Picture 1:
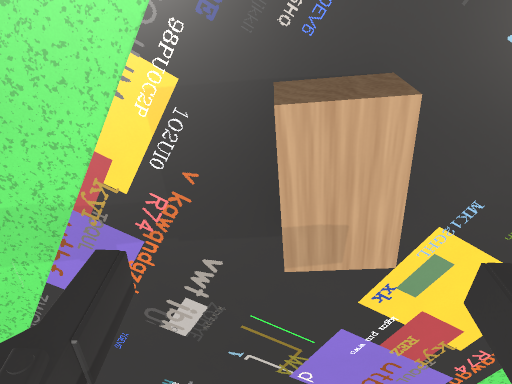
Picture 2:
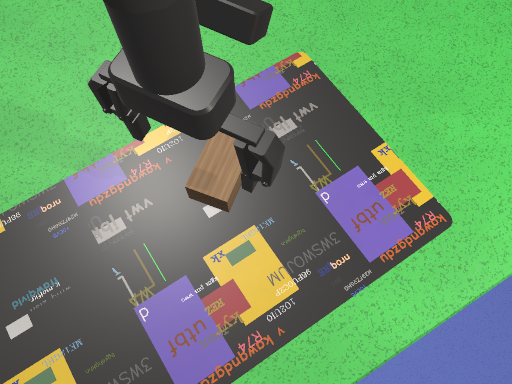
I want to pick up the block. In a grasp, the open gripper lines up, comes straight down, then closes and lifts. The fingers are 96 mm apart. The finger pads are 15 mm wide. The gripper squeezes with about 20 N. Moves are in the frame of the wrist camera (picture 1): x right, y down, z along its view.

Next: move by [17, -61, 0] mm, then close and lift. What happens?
A finger catches its edge, and pushes it aside.
